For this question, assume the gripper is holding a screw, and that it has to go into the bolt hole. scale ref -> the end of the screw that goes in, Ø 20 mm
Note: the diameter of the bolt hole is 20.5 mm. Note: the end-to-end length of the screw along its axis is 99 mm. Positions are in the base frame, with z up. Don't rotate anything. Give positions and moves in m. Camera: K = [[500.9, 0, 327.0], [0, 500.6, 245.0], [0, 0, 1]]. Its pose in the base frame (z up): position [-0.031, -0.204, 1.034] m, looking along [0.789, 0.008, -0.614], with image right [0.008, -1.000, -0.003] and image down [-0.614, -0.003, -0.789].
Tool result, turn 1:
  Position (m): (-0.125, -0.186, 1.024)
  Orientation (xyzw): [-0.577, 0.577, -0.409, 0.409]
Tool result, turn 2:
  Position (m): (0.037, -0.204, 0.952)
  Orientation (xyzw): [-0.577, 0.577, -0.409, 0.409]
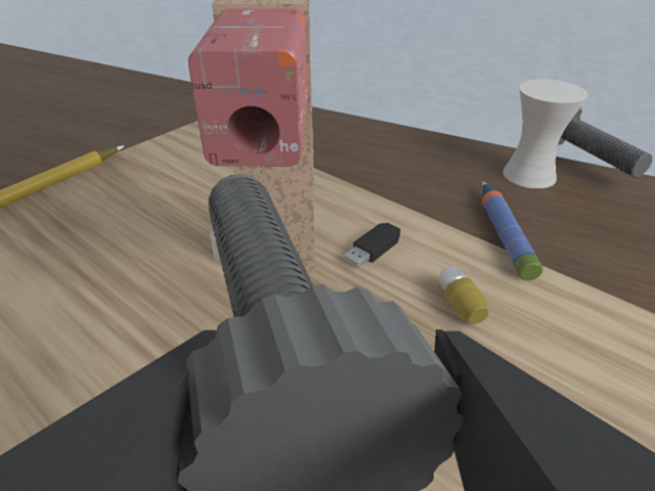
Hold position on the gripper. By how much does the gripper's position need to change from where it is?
(0.000, 0.000, 0.000)

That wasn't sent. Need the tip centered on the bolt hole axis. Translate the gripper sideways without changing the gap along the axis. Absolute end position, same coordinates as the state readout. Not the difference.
(0.037, -0.204, 0.956)
